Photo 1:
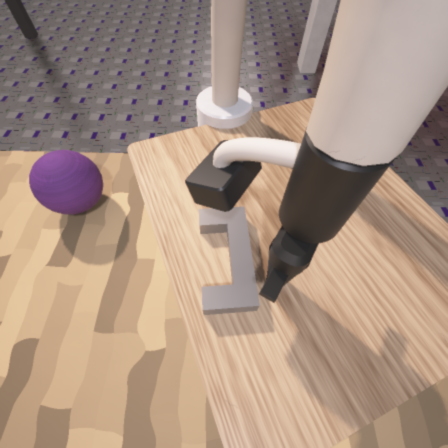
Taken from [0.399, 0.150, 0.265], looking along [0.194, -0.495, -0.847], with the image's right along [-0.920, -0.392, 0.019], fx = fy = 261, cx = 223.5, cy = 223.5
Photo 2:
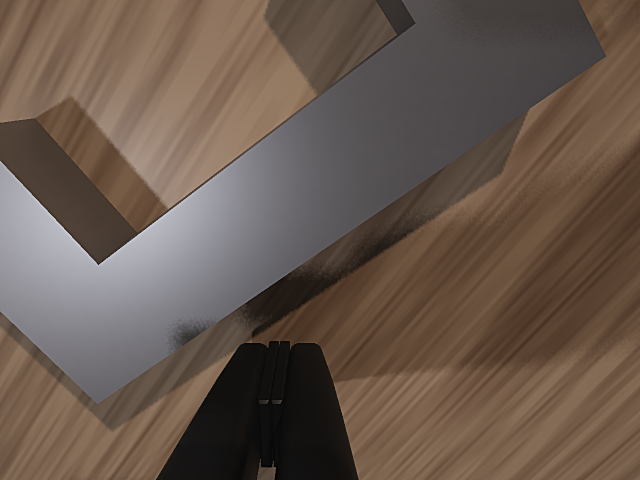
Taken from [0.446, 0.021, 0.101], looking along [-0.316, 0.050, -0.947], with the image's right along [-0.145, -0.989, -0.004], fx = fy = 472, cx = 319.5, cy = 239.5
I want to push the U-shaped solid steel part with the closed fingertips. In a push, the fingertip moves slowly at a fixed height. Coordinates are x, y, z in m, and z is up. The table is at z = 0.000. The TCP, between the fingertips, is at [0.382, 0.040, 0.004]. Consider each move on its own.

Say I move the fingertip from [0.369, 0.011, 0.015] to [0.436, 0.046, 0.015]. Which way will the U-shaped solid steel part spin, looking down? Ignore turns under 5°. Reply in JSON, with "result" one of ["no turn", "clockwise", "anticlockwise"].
{"result": "clockwise"}

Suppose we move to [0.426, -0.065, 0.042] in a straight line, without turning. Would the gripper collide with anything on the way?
No

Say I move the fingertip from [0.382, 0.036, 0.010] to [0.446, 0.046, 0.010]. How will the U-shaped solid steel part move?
It slides, and turns clockwise by about 35° (seen from above).

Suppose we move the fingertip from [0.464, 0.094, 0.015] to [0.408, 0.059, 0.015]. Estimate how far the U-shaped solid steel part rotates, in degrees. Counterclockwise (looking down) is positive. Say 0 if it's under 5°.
35

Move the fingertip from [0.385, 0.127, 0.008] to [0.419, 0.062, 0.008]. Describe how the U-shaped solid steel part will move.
It slides along with almost no turn.

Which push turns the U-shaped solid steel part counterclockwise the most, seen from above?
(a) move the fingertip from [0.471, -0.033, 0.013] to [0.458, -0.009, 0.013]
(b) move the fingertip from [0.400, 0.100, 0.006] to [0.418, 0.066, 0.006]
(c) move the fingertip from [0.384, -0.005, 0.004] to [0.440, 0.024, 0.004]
(c)

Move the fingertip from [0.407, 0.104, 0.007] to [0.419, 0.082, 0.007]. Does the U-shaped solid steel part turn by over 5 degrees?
No.

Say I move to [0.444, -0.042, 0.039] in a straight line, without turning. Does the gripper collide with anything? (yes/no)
no
